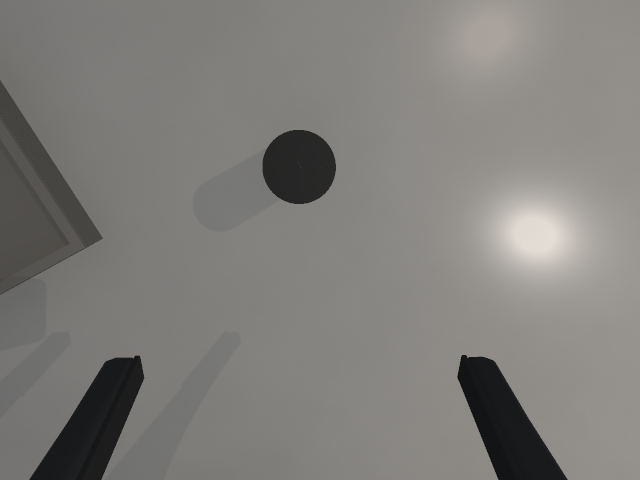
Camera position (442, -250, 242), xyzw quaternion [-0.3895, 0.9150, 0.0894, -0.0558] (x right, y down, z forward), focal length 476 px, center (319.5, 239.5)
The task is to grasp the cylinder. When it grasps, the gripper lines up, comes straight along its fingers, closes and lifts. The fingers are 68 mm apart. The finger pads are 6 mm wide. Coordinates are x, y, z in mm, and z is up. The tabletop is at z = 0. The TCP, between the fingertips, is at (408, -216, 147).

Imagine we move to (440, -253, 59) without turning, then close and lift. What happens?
It's held firmly, and lifts cleanly.

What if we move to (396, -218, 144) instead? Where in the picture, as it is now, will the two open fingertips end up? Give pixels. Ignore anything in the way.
(193, 389) and (495, 388)

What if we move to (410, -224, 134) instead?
(176, 312) and (460, 312)

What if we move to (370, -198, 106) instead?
(235, 422) and (449, 421)
